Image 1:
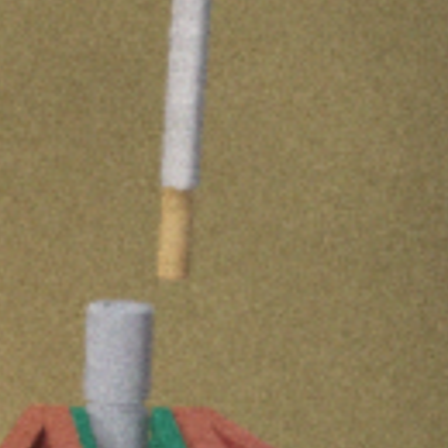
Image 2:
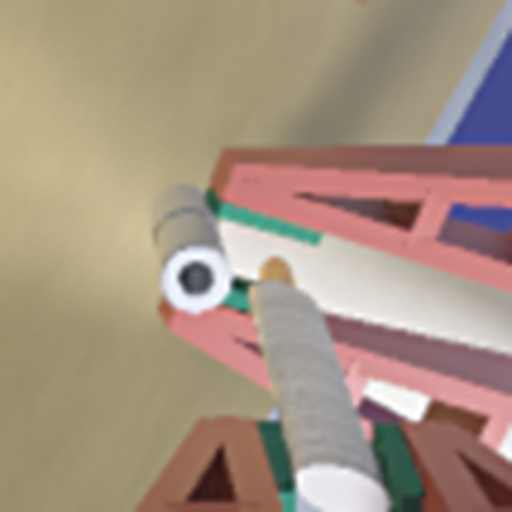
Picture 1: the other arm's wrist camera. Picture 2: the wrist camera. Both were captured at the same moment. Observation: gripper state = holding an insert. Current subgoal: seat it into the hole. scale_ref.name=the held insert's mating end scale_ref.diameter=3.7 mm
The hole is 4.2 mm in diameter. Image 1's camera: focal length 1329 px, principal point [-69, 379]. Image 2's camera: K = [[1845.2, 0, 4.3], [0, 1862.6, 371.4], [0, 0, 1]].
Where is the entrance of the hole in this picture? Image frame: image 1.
[120, 305]
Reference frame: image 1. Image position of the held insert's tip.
[173, 277]
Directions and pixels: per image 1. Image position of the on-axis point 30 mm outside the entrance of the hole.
[130, 52]
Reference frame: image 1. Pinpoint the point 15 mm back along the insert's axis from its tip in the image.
[182, 146]
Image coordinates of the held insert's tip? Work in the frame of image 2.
[274, 271]
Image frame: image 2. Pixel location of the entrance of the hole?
[195, 278]
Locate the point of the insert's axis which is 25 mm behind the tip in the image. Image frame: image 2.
[299, 350]
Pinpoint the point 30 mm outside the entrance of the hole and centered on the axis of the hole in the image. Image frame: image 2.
[221, 385]
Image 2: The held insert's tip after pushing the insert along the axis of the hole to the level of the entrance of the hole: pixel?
[270, 258]
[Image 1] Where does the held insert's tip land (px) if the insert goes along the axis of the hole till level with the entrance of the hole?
[172, 313]
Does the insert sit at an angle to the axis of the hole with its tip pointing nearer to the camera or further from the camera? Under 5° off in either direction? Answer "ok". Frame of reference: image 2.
ok
